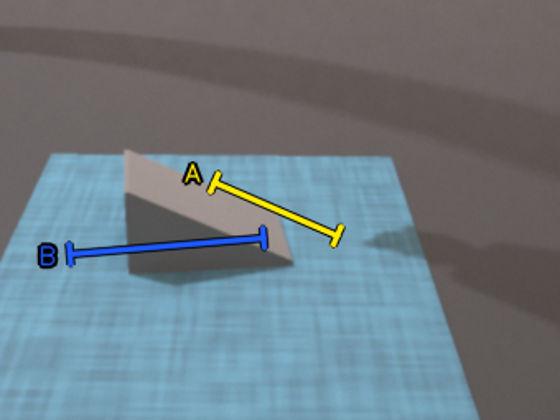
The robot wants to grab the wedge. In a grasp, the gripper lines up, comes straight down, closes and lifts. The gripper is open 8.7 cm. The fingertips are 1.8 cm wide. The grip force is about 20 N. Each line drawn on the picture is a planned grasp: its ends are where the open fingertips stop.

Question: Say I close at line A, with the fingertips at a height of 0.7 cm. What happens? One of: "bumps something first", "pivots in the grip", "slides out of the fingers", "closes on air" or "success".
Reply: slides out of the fingers
